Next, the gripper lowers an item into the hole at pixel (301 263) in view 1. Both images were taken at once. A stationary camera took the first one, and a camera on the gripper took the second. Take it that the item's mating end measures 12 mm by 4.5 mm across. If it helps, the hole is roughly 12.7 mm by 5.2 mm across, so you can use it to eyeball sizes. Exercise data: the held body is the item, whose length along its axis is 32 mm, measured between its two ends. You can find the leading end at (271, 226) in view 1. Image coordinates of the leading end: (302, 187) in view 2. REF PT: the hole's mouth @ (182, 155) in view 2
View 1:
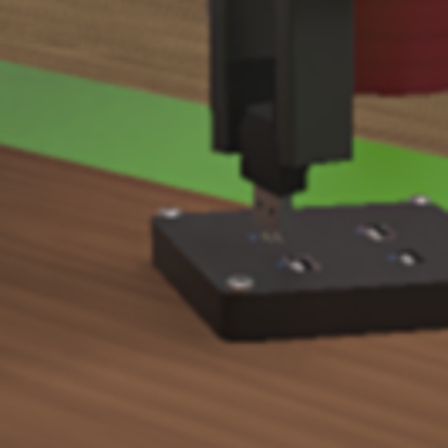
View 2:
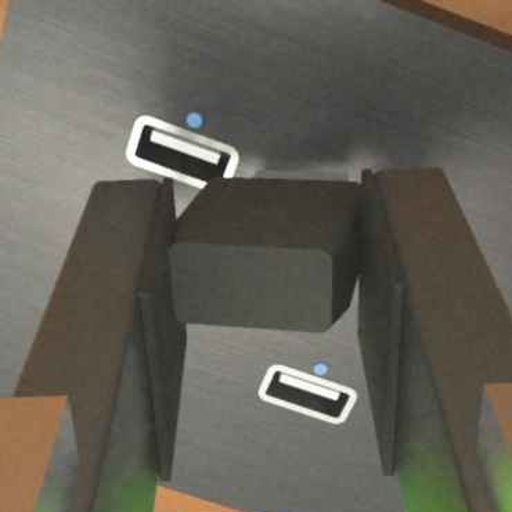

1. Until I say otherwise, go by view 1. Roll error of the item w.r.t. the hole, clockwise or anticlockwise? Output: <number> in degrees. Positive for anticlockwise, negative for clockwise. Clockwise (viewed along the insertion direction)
22
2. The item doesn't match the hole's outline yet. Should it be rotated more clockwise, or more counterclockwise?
It should be rotated more clockwise.
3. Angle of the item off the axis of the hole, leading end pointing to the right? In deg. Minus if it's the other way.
-2
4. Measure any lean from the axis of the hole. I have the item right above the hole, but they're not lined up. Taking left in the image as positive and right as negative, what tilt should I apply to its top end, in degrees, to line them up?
2°
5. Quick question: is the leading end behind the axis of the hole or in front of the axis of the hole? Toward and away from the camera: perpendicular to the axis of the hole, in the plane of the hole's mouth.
Behind
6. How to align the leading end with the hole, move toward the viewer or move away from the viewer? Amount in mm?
Toward, 14 mm
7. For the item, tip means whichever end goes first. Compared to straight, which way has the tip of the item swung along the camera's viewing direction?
Away from the camera
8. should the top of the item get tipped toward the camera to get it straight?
no
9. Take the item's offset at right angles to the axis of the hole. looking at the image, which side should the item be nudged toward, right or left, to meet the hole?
right
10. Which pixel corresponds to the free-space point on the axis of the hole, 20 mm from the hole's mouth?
(302, 189)
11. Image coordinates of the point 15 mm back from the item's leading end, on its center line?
(273, 174)
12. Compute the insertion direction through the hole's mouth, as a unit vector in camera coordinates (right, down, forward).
[-0.01, 0.96, 0.29]
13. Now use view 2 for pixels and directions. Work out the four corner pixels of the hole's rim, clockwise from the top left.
(143, 122), (232, 154), (220, 187), (133, 156)
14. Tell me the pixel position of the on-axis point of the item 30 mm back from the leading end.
(253, 280)
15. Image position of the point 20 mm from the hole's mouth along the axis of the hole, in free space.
(162, 214)
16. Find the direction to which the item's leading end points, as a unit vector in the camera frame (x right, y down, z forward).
[0.23, -0.45, 0.86]
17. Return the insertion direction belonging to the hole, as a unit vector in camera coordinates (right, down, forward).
[0.08, -0.51, 0.86]
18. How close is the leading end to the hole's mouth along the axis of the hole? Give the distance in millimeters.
7 mm
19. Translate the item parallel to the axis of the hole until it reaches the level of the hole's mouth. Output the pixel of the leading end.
(302, 168)
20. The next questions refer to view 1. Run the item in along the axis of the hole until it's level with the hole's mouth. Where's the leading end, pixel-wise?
(271, 250)
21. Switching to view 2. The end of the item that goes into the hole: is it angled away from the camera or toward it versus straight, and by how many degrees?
Away from the camera, 2°
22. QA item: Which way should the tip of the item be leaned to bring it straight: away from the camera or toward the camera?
The tip should be leaned 2° toward the camera.
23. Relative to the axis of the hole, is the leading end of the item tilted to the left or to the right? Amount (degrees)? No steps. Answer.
Right, 10°
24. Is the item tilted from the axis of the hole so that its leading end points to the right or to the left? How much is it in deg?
Right, 10°
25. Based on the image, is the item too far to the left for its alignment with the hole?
No
